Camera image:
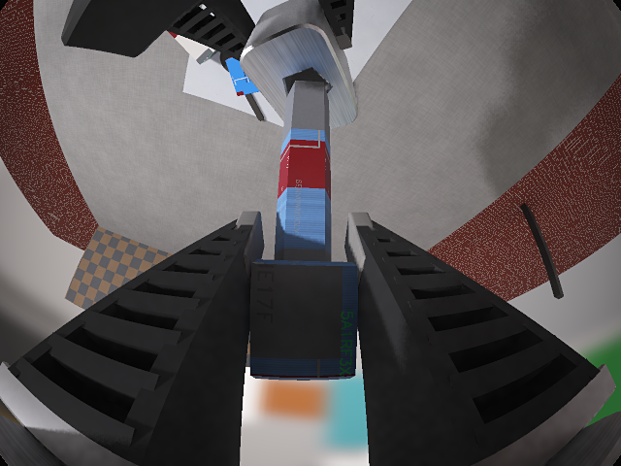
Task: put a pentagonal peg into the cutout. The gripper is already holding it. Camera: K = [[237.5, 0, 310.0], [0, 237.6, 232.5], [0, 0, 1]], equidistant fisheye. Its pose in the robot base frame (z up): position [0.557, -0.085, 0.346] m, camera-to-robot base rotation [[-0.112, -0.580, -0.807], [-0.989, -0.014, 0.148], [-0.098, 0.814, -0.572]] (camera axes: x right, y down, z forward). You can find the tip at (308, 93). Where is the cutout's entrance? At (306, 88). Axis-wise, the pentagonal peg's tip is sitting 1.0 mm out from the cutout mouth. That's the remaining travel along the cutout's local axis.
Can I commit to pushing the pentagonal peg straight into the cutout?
No. Tilt the pentagonal peg's back end 6 degrees toward the camera, pivoting on its tip. Turn it 28 degrees counterclockwise, as seen from its back end. Shift the pentagonal peg 0.7 mm left and 1.5 mm toward the camera. Then slide it straight in.

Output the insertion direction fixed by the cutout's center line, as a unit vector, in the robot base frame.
[0.27, 0.06, -0.96]

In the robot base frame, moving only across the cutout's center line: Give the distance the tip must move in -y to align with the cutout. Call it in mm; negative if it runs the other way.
-0.4

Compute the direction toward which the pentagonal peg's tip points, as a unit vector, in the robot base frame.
[0.38, 0.03, -0.93]

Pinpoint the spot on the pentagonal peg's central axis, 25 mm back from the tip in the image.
(306, 150)

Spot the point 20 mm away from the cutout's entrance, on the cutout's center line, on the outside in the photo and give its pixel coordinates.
(305, 126)

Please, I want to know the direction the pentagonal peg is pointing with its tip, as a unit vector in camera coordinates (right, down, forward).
[0.02, -0.97, 0.23]

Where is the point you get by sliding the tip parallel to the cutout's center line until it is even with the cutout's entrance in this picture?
(308, 91)

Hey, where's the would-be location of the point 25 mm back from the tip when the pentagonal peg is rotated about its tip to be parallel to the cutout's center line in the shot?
(307, 144)
